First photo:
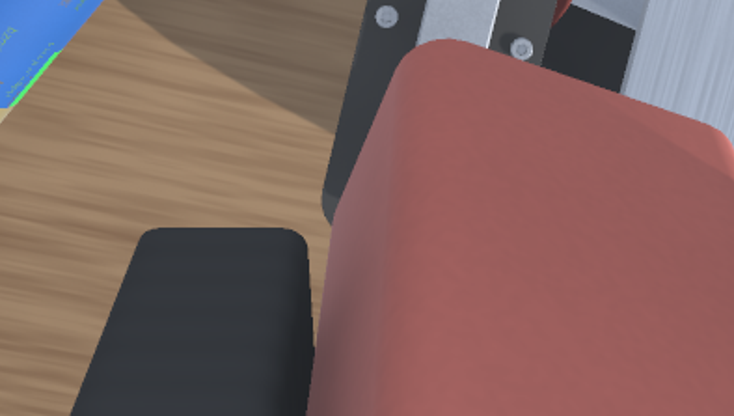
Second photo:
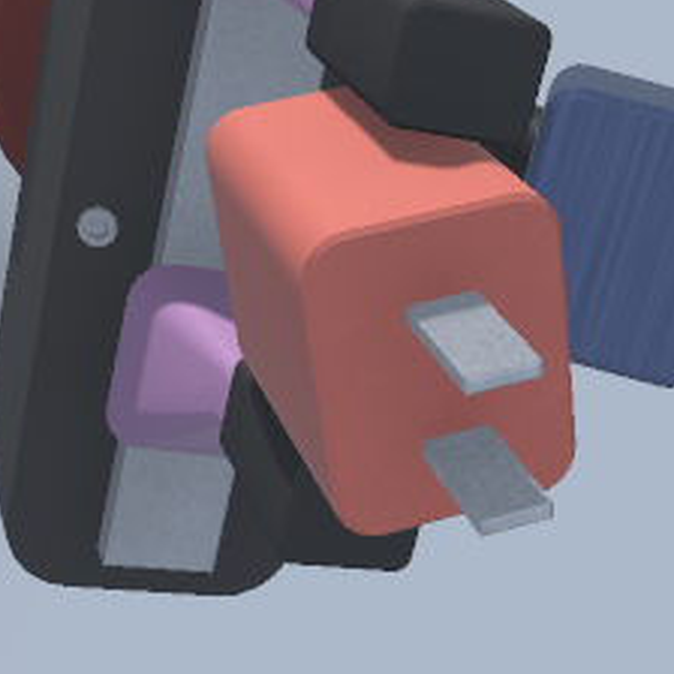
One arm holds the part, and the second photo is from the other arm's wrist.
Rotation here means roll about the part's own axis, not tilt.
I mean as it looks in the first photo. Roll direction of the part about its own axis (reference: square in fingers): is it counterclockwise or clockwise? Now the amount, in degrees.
Clockwise, 21°
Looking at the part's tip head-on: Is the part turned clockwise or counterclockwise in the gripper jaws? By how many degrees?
Counterclockwise, 21°
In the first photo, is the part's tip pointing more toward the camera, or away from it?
Away
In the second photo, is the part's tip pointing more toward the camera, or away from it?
Toward
